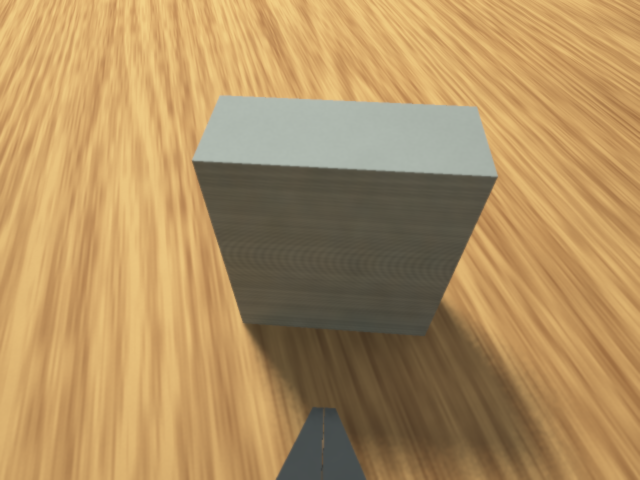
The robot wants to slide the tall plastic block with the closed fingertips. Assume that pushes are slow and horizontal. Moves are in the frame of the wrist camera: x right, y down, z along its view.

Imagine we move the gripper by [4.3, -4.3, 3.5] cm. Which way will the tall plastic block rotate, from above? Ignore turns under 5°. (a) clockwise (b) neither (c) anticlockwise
c
